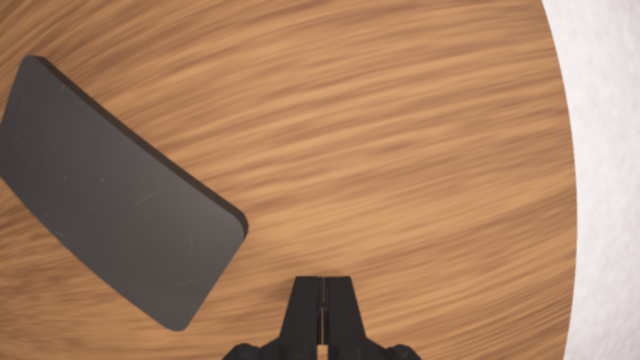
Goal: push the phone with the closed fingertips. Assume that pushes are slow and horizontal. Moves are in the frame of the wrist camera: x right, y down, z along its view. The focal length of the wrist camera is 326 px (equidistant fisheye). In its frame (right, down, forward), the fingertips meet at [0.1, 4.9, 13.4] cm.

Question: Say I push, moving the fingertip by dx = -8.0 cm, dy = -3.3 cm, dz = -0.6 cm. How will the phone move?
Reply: It slides along with almost no turn.
